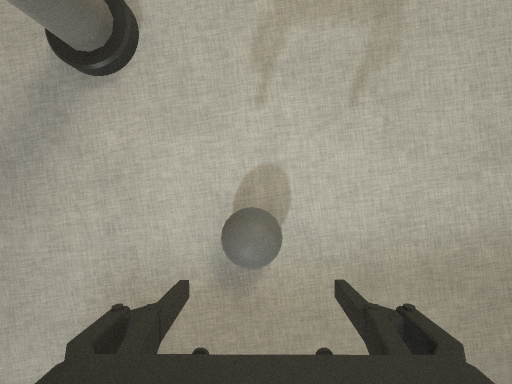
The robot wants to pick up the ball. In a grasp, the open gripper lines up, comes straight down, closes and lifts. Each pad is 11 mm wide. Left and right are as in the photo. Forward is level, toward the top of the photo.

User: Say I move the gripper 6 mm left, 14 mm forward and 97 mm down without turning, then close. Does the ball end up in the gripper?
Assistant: Yes

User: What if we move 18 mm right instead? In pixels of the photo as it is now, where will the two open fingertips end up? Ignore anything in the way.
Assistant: (221, 289) and (367, 288)

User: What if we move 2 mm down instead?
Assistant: (190, 287) and (333, 287)

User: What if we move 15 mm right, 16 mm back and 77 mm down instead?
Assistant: (230, 270) and (325, 269)
